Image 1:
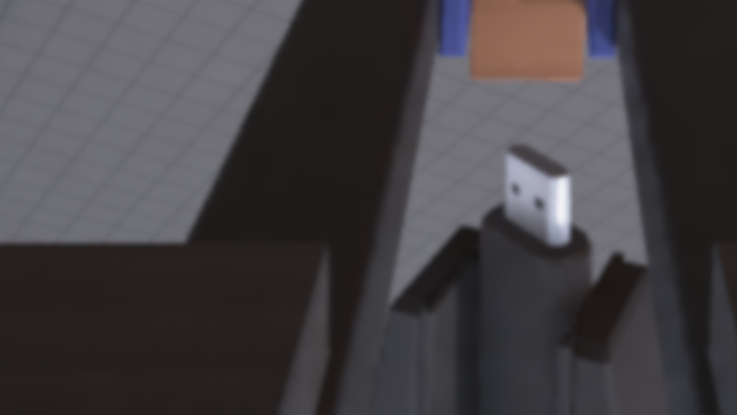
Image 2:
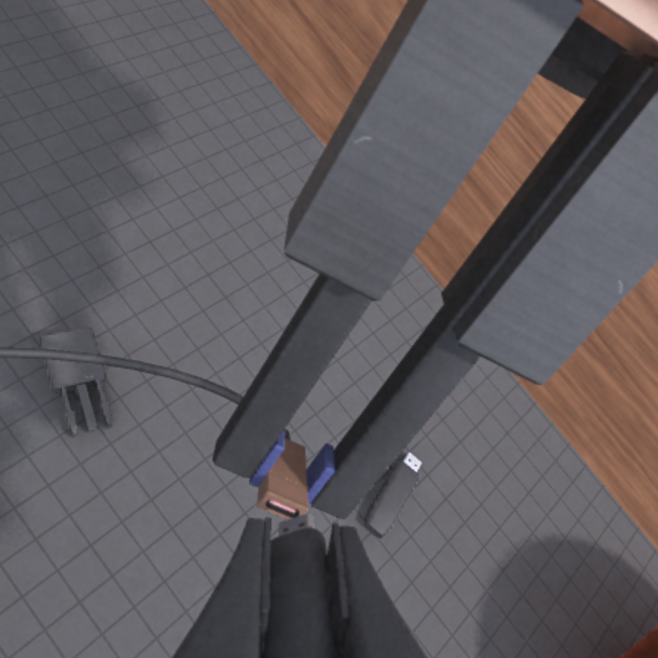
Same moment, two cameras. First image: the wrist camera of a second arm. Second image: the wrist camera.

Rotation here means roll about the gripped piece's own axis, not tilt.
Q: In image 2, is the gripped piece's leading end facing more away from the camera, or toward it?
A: Away
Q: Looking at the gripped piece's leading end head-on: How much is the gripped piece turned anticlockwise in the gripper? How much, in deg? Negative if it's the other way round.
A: -28
